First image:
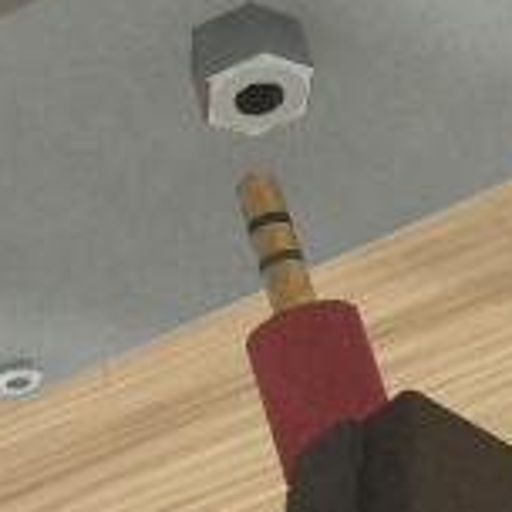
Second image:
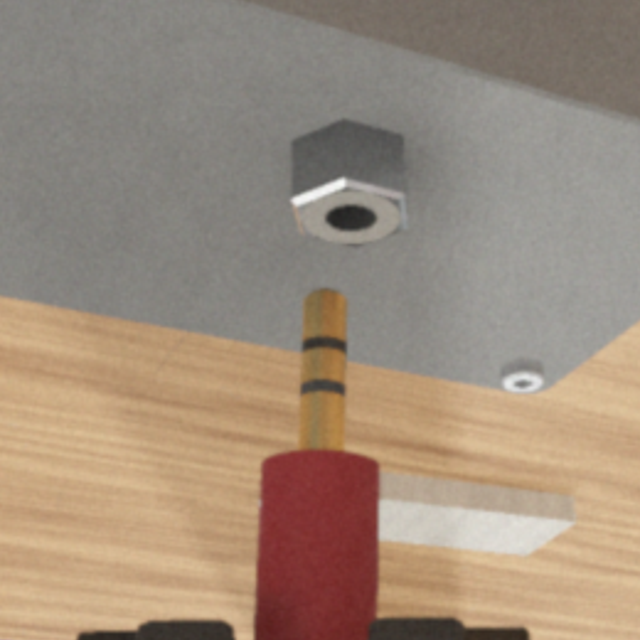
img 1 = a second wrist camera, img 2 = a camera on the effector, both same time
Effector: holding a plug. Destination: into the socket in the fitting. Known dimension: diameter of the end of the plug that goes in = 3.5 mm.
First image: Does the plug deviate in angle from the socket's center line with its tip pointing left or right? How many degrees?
2 degrees left
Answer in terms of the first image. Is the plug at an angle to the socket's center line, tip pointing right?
No
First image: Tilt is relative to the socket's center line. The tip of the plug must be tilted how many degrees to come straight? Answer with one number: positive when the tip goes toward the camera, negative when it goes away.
-5°
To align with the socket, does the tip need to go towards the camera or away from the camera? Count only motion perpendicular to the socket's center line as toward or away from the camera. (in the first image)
Towards
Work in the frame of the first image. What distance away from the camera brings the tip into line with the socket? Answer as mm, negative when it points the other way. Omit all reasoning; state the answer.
-0.7
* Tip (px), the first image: (254,180)
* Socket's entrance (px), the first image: (259,98)
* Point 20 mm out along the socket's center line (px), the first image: (314,295)
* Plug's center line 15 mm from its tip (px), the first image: (306,342)
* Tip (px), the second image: (325,294)
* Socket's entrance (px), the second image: (351,218)
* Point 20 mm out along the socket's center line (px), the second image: (353,444)
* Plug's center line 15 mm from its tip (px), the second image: (320,479)
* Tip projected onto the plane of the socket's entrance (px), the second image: (325,212)
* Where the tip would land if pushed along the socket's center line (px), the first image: (236,109)
